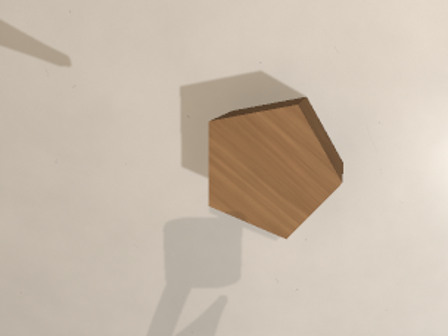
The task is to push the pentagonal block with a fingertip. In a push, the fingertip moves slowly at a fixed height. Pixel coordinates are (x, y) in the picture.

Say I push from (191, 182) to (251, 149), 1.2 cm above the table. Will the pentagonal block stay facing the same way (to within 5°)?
No.
